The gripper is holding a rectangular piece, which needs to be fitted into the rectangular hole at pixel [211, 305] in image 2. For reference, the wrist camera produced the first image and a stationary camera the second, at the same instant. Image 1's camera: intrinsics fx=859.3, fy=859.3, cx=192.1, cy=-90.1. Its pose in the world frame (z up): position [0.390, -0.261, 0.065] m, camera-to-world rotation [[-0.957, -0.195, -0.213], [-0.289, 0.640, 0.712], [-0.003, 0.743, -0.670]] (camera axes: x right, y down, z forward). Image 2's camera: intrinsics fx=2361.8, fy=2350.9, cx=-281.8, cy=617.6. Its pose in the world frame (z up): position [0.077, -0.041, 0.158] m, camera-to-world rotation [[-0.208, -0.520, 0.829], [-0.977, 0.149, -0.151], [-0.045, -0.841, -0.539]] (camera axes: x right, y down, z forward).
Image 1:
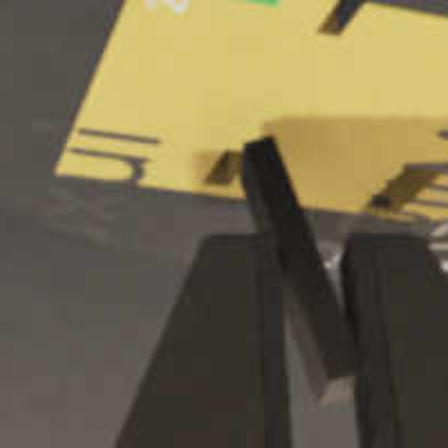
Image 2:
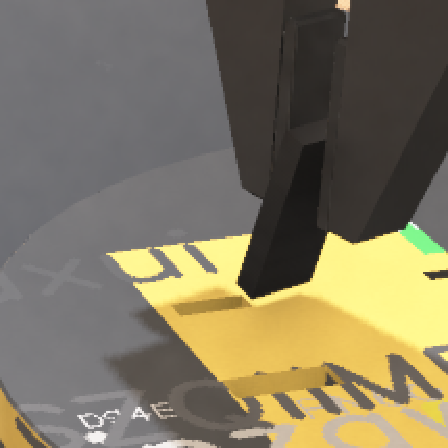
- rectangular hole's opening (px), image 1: (227, 168)
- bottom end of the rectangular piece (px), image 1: (255, 158)
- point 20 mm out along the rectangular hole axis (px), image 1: (231, 336)
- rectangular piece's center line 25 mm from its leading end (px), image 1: (338, 381)
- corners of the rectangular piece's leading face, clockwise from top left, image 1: (242, 142), (273, 133), (267, 173), (239, 181)
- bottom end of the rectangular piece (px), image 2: (273, 282)
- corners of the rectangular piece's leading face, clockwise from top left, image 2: (235, 283), (294, 266), (310, 281), (251, 299)
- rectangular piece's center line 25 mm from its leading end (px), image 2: (324, 133)
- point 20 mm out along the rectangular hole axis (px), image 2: (221, 169)
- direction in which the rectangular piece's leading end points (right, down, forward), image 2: [-0.09, 0.68, 0.73]
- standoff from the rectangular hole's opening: 2.5 mm
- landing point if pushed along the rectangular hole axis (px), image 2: (271, 299)
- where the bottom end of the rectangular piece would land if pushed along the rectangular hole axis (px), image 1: (254, 139)
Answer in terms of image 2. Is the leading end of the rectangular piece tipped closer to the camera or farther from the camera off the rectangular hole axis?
farther
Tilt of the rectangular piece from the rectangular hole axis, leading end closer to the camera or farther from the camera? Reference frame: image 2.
farther
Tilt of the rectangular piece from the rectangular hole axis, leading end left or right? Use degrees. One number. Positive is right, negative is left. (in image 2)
-10.8
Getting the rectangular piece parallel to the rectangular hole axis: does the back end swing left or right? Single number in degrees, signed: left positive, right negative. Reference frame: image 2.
10.8
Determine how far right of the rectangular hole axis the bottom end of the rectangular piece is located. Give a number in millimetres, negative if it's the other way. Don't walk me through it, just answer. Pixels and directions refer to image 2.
8.1
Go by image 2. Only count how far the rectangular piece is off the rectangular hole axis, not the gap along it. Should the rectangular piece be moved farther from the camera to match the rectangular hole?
No
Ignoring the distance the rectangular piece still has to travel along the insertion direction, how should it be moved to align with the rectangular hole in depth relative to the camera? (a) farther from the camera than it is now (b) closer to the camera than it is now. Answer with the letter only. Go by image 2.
b
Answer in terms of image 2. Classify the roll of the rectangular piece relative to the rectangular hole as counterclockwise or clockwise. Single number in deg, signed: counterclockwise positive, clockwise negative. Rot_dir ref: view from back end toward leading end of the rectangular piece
16.8
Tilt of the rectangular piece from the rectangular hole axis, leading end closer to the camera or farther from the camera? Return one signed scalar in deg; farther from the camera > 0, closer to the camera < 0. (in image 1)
-1.1
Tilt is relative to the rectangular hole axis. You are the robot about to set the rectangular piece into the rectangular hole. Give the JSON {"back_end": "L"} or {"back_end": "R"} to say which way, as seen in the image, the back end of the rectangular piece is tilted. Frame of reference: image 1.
{"back_end": "R"}
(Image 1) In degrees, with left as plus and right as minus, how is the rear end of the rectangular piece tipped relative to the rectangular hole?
-16.6°
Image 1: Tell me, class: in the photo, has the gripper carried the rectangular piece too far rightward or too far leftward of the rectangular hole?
It has carried it too far rightward.
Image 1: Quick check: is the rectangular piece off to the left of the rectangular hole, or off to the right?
It's off to the right.
